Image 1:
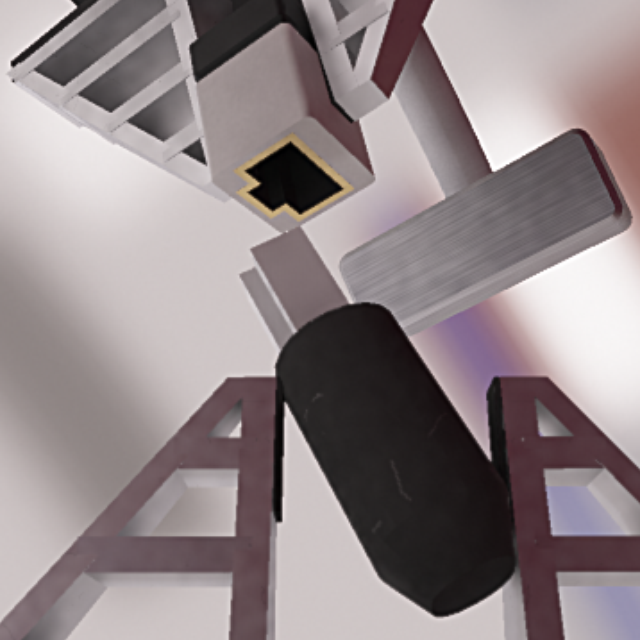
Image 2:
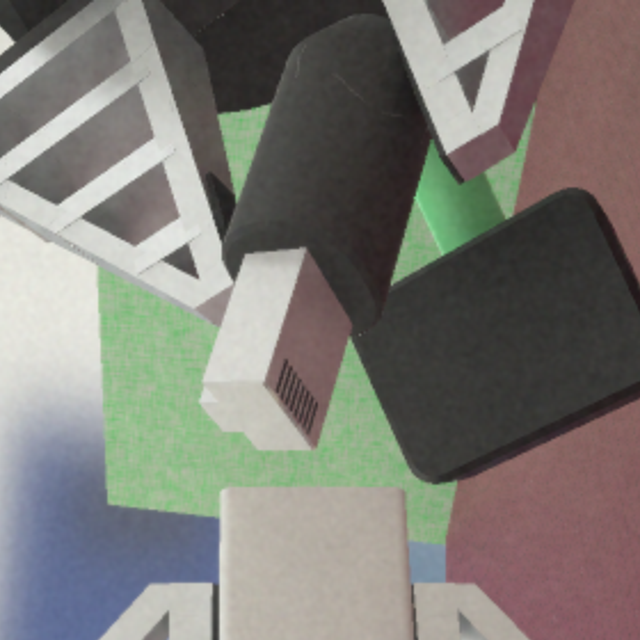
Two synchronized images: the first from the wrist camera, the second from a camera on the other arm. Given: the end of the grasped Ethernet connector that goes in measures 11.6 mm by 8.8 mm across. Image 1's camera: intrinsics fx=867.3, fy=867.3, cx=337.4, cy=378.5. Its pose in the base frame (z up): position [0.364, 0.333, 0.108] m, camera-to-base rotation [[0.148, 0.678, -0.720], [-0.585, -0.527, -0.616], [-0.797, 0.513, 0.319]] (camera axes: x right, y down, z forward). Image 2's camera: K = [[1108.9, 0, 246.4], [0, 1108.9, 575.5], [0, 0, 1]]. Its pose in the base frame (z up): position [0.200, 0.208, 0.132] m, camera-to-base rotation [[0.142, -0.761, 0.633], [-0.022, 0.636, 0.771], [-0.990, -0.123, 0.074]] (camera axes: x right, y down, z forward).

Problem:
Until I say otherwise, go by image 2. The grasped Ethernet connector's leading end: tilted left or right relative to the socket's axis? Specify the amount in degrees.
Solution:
16 degrees left
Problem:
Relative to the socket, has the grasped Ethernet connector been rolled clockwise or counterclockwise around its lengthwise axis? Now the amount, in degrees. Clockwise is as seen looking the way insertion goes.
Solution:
27 degrees clockwise
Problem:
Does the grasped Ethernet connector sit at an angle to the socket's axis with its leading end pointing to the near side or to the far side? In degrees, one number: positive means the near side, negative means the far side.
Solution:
-1
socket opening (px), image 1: [295, 179]
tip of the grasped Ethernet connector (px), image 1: [283, 267]
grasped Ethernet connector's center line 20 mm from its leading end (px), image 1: [355, 388]
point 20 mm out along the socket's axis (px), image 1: [326, 311]
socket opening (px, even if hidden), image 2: [308, 528]
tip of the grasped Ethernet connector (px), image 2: [260, 418]
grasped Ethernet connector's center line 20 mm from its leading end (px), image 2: [313, 247]
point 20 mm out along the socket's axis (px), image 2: [304, 339]
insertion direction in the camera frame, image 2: [0.00, 0.92, -0.38]
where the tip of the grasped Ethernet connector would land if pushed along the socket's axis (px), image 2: [260, 528]
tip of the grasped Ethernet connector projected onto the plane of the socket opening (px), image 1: [268, 196]
